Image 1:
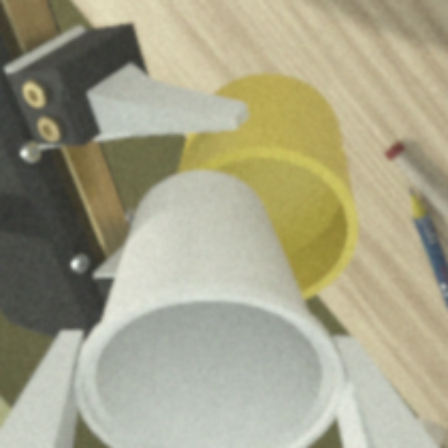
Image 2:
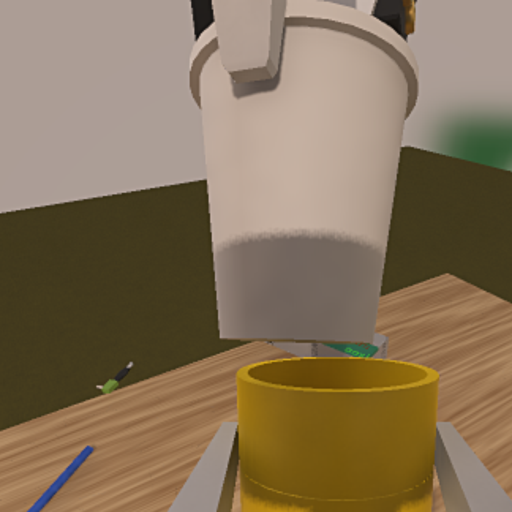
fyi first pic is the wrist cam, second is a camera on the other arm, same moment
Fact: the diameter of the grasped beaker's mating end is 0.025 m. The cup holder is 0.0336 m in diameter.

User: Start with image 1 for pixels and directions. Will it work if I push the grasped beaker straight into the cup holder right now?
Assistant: Not yet. Swing the grasped beaker's back end 7° left, pivoting on its tip. Shift the grasped beaker 11.2 mm right and 4.0 mm to the far side. Then slide it straight in.
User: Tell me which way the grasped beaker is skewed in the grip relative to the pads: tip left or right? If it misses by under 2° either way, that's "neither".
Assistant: neither
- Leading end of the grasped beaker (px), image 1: (200, 230)
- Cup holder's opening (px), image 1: (258, 235)
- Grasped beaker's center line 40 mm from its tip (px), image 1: (207, 395)
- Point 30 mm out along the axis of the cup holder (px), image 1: (253, 340)
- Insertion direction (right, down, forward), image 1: [0.17, -0.61, 0.78]
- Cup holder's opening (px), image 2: (336, 370)
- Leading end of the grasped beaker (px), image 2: (296, 341)
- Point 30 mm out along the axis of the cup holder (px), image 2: (338, 203)
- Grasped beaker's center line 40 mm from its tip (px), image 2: (304, 90)
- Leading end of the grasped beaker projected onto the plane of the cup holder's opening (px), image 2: (297, 380)
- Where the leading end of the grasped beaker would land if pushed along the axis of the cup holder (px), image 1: (203, 212)
